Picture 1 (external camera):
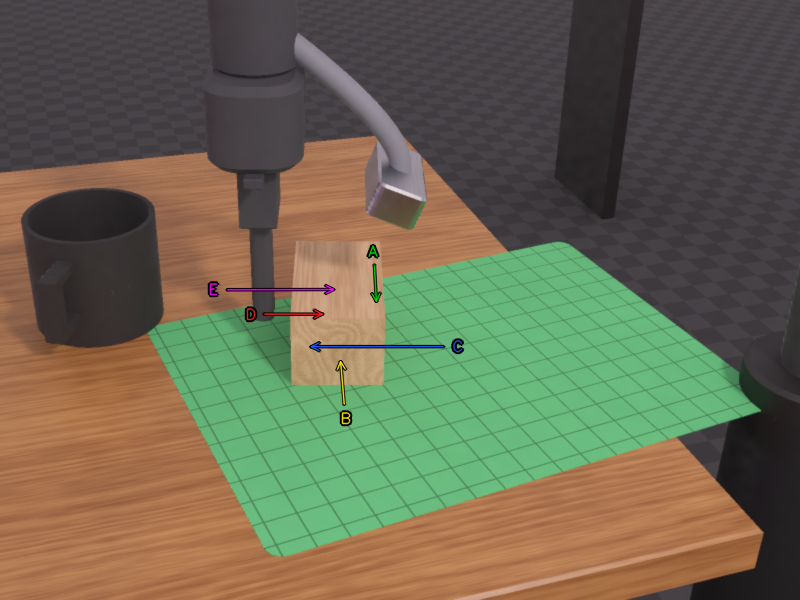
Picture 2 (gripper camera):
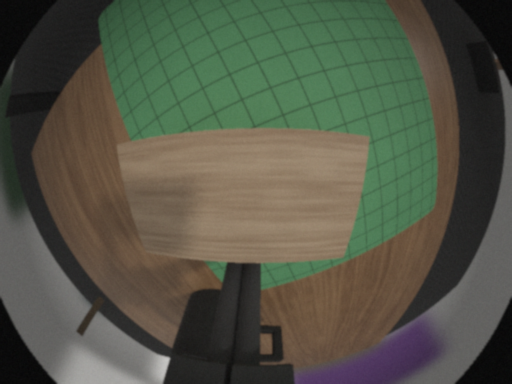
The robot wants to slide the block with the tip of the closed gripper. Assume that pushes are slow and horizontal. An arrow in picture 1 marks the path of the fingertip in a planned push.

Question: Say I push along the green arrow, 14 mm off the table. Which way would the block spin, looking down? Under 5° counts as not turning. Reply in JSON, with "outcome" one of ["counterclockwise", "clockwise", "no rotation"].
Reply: {"outcome": "clockwise"}
